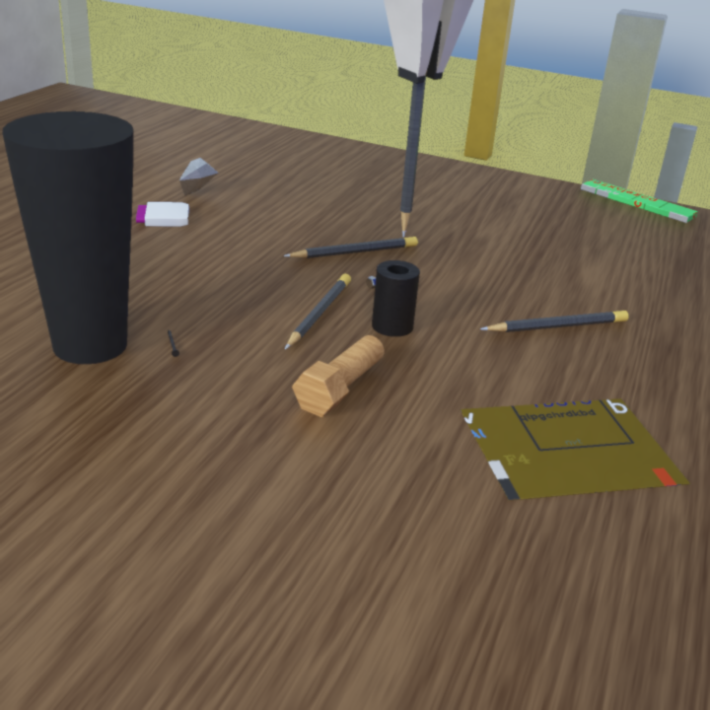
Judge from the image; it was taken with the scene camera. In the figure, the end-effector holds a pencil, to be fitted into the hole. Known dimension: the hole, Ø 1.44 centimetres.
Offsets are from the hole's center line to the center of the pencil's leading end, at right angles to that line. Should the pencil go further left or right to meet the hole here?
left
